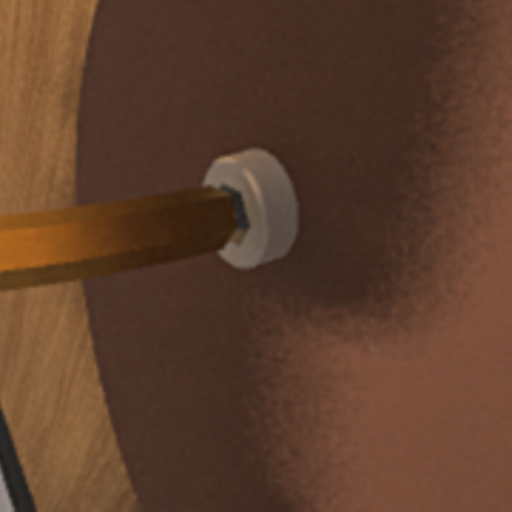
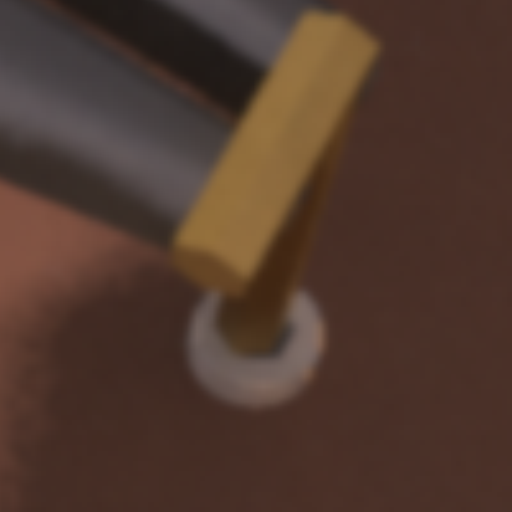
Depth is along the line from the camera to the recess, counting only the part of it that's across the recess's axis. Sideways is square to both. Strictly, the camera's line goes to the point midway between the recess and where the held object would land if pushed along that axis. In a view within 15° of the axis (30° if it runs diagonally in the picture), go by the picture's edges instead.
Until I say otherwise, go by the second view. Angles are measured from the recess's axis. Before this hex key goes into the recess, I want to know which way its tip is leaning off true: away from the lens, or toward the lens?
Away from the lens
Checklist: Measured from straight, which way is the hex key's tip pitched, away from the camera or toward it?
The tip is pitched 7.8° away from the camera.
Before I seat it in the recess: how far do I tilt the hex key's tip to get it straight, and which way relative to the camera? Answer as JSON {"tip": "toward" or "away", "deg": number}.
{"tip": "toward", "deg": 7.8}
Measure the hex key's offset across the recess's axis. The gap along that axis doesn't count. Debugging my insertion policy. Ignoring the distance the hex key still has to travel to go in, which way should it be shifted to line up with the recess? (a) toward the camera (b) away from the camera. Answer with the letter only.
b
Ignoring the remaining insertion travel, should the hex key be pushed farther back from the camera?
Yes.
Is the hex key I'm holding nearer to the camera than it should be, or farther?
It's nearer than it should be.
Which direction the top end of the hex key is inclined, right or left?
It is inclined to the left.
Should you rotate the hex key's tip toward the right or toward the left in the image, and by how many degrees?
Toward the left, 1.5°
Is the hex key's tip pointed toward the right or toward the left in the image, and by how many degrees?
Toward the right, 1.5°
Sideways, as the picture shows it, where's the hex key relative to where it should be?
Too far left
